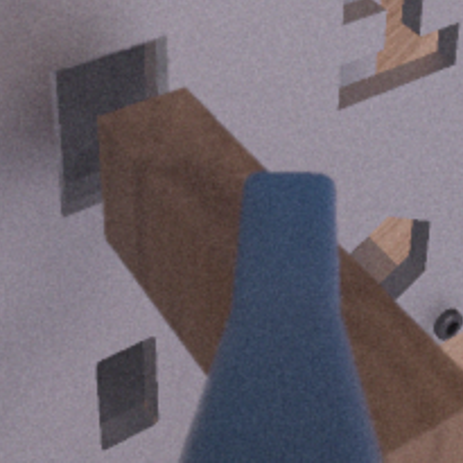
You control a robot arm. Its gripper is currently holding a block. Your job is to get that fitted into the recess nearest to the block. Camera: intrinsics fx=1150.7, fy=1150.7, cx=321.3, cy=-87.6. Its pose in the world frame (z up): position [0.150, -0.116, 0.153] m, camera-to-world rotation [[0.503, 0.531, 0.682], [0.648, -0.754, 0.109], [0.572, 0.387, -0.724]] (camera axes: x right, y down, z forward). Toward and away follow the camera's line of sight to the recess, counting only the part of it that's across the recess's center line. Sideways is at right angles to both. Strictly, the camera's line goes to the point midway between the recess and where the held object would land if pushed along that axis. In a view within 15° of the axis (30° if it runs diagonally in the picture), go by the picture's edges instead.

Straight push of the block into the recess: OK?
Yes. It's lined up and straight, so push it straight in.
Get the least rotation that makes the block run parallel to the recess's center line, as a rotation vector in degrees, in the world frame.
[0, 0, 0]
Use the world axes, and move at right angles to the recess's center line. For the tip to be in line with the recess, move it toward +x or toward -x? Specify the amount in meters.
0.0000 m
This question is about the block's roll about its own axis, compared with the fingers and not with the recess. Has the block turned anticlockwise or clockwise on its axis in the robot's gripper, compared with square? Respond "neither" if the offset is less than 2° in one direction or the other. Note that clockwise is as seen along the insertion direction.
neither
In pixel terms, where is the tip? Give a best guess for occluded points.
(142, 160)
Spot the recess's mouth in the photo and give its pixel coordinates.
(114, 127)
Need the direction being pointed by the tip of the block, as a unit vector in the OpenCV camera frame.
[-0.57, -0.39, 0.72]
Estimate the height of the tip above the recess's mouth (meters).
0.0082 m
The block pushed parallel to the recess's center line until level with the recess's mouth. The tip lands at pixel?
(114, 127)
